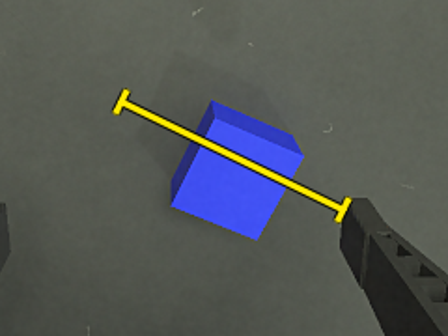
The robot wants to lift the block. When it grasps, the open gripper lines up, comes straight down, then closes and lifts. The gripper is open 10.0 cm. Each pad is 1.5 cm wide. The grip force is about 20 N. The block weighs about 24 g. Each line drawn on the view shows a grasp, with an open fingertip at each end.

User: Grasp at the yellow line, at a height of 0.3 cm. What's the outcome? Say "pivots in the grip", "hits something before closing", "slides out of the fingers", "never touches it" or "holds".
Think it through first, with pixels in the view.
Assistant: Open fingertips: (121, 101) and (343, 209)
Way in: clear.
The fingers overlap it by 1.8 cm from their tips.
Width at the pads: 3.5 cm
Once gripped, the pads press on it head-on.
Weight: about 24 g
Center of mass: (233, 169), 0.2 cm horizontally from the middle of where it's gripped
The pads can hold that.
Answer: holds
